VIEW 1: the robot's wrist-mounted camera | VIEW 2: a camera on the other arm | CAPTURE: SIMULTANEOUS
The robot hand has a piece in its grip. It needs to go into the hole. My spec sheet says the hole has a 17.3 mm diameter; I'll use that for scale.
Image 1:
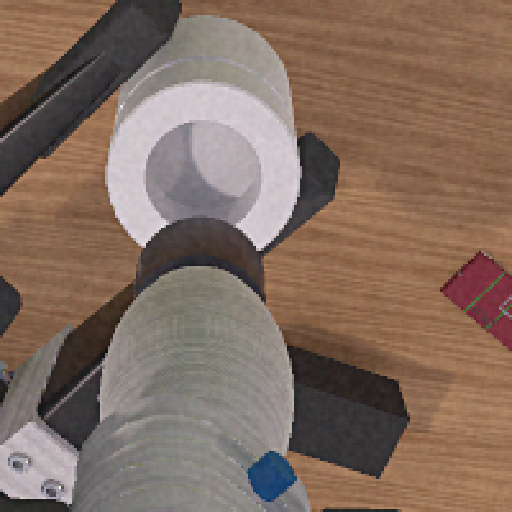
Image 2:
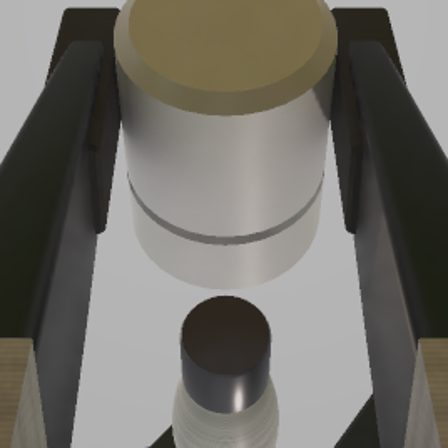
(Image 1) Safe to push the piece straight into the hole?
Yes. It's lined up and straight, so push it straight in.
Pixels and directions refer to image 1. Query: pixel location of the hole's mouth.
(203, 178)
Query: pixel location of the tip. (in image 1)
(200, 274)
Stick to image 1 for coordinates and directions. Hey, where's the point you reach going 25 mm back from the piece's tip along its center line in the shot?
(197, 360)
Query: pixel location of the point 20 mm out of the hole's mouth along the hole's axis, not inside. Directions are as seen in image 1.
(201, 227)
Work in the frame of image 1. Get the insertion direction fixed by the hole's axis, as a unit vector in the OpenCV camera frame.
[0.01, -0.51, 0.86]
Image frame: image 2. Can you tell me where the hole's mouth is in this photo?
(225, 209)
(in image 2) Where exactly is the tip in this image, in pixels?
(225, 333)
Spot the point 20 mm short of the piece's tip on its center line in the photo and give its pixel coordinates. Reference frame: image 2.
(225, 388)
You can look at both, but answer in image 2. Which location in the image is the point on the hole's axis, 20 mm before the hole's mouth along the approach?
(225, 282)
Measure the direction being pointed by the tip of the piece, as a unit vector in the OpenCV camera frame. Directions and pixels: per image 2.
[0.00, -0.73, -0.69]
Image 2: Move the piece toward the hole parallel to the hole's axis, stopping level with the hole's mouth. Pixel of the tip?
(225, 209)
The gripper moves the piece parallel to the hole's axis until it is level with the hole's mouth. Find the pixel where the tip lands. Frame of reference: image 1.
(203, 178)
